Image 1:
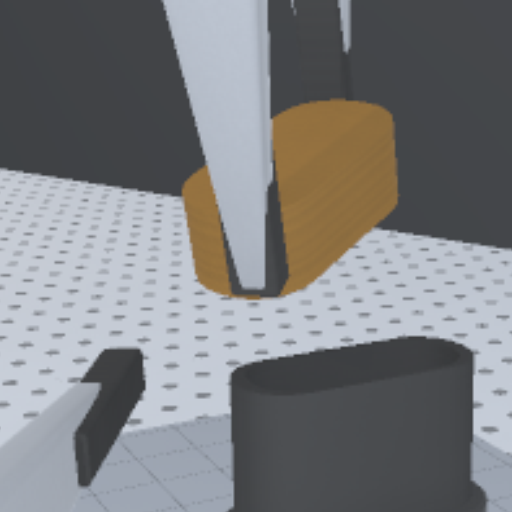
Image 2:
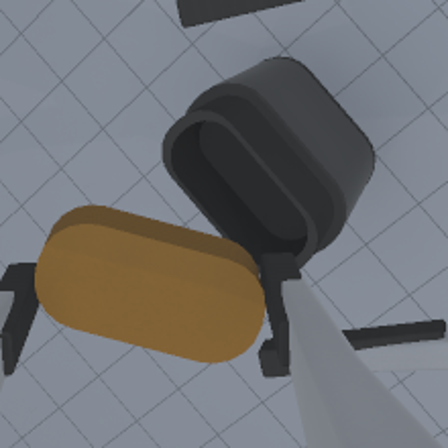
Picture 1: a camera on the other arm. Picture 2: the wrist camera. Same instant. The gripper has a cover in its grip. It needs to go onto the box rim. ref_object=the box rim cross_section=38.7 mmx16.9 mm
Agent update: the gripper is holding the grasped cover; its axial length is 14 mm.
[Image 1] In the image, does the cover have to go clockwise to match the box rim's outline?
Yes.

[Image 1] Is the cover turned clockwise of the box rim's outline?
No.

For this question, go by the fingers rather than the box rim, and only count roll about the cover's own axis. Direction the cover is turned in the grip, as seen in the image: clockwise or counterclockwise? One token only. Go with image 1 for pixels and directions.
clockwise

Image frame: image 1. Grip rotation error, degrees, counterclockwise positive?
-17.9°
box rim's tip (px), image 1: (354, 364)

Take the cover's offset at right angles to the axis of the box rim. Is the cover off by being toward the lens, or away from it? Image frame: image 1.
Away from the lens, 15.9 mm.
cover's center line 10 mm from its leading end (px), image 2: (150, 287)

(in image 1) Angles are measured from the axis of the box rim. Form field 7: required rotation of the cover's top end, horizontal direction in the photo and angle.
Right, 4.7°

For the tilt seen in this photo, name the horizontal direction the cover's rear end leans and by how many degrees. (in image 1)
Left, 4.7°
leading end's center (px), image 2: (151, 270)
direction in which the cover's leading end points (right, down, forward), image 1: [0.08, 0.85, 0.52]
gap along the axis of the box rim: 16.7 mm
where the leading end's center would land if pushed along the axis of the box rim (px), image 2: (176, 247)

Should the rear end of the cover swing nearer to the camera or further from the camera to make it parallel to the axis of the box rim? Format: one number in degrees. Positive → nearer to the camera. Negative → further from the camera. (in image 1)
-15.5

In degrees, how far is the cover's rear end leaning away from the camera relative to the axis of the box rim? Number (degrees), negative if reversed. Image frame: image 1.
-15.5
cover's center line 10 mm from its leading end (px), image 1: (294, 177)
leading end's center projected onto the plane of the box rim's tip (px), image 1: (303, 333)
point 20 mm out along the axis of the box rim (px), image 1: (353, 235)
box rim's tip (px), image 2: (238, 194)

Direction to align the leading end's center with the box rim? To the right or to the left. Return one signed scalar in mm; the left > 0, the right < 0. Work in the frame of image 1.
-8.0
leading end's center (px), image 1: (301, 233)

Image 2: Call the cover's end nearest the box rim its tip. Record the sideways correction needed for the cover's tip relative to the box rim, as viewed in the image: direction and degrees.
Right, 16.2°

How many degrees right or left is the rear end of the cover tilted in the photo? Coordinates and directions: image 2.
16.2° right.
